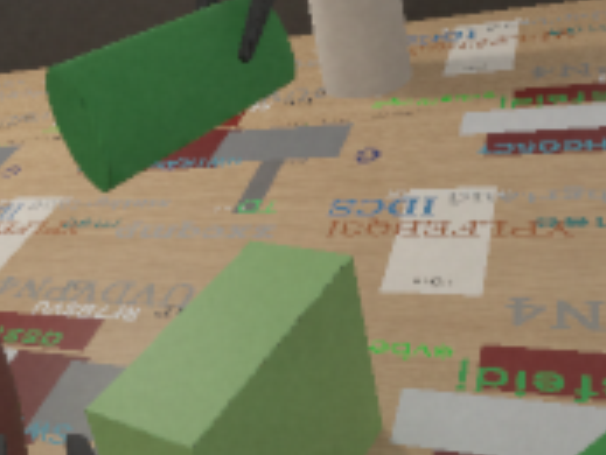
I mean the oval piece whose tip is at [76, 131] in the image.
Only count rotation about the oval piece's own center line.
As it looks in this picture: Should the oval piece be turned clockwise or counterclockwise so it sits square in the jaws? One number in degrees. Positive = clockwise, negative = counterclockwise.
19.1
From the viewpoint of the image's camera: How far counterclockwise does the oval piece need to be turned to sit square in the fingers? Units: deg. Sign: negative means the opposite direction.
-19.1
